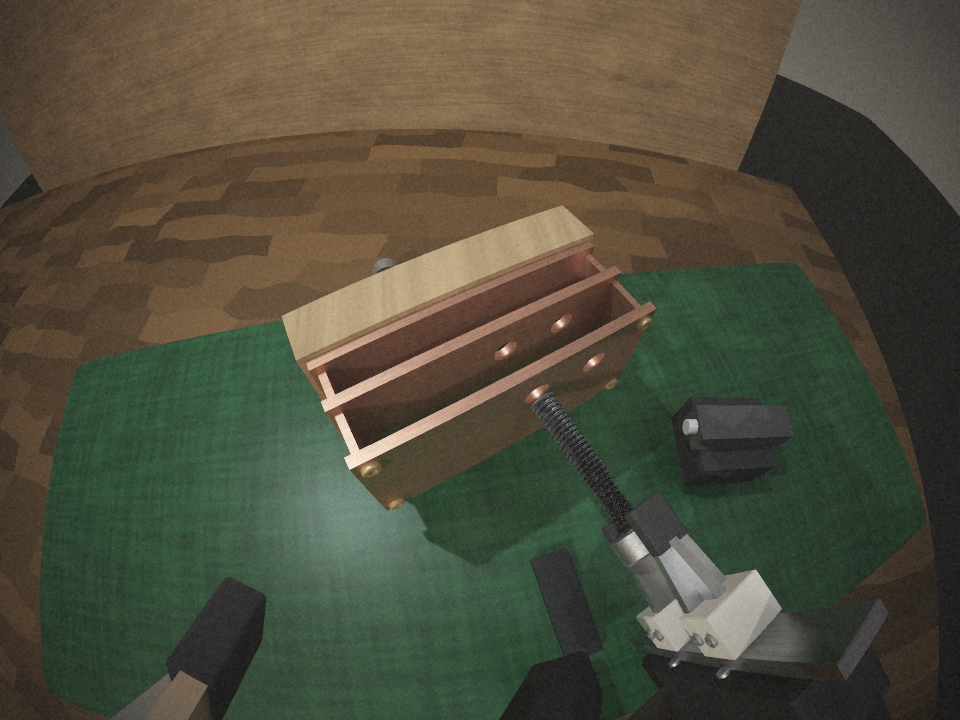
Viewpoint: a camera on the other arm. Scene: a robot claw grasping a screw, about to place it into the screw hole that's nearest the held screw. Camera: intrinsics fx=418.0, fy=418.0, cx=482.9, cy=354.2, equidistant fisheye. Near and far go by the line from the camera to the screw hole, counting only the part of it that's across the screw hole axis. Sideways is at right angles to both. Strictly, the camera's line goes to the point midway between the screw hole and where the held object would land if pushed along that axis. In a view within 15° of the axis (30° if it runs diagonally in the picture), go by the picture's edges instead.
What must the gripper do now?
It's lined up and straight, so push it straight in.
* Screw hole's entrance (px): (536, 394)
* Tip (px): (541, 400)
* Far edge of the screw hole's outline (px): (539, 397)
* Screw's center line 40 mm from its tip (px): (607, 491)
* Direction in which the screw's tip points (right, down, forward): [-0.51, -0.73, 0.46]
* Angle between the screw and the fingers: 0 deg
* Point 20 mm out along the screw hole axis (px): (568, 438)
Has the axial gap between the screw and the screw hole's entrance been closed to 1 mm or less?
No
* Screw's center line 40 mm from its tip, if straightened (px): (607, 491)
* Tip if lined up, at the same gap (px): (541, 400)
